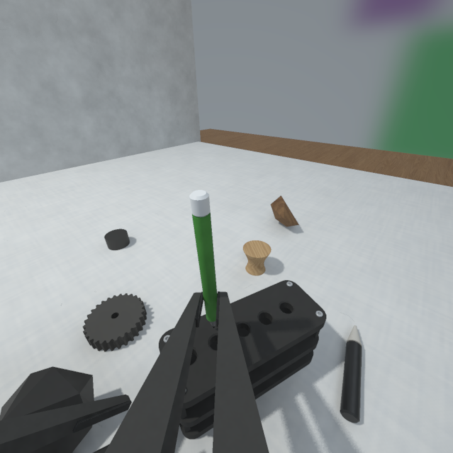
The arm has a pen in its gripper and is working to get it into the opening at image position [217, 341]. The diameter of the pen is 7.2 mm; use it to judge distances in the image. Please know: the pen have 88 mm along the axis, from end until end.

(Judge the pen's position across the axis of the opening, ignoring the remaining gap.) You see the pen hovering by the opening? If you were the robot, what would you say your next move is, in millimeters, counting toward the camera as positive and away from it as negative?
+7.5 mm
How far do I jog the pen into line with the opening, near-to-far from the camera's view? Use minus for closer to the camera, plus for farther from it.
-7.5 mm
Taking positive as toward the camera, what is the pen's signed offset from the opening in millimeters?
-7.5 mm
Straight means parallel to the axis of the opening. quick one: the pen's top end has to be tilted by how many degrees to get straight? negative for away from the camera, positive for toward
-2.9°
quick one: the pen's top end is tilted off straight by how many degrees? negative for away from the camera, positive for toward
+2.9°
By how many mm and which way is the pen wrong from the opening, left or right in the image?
1.4 mm left
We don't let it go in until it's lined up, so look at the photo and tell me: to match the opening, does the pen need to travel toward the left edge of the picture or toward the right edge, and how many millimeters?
Toward the right edge, 1.4 mm
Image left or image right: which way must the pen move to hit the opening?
Image right
